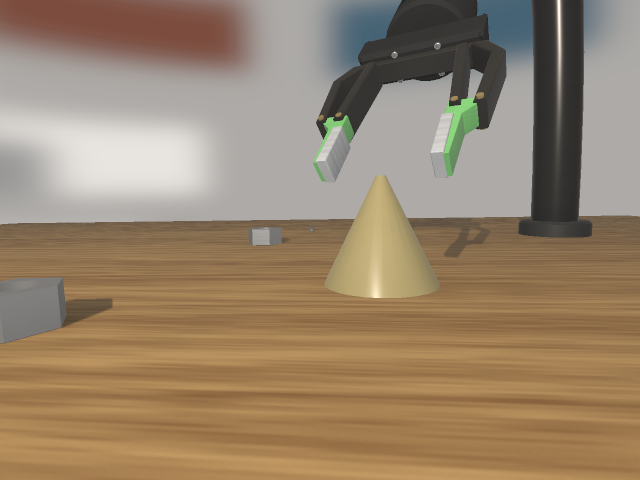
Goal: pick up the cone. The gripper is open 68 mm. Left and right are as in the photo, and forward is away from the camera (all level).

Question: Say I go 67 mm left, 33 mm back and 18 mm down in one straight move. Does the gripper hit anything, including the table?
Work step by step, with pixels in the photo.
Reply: Path of the gripper's tip: (377, 169) to (265, 199)
Height above the table: 76 mm to 58 mm
Nothing is in the way.
Answer: No
